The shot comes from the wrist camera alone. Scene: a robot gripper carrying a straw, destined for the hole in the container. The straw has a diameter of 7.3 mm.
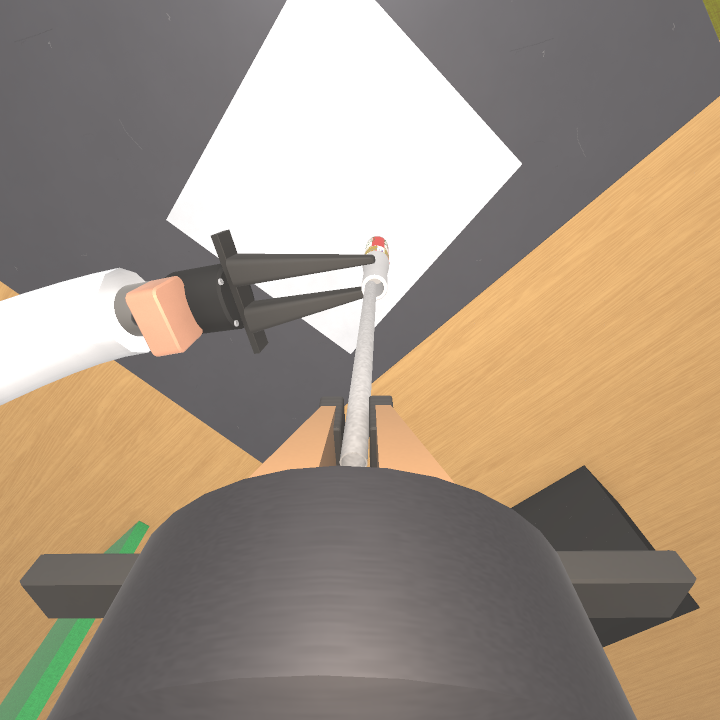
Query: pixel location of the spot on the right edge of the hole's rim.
[383, 288]
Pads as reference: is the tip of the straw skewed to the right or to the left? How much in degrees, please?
2° right
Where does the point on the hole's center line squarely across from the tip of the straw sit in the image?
[374, 291]
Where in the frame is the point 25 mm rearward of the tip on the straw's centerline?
[369, 299]
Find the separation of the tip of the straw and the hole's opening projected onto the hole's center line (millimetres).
8.6
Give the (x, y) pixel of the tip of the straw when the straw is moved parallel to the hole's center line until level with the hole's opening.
[371, 282]
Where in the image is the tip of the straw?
[370, 286]
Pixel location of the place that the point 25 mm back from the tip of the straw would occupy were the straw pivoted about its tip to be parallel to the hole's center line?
[369, 299]
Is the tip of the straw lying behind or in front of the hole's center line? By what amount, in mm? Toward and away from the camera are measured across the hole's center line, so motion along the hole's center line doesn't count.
3.5 mm in front
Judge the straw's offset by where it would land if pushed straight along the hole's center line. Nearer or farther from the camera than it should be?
nearer
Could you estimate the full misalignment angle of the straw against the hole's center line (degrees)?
0
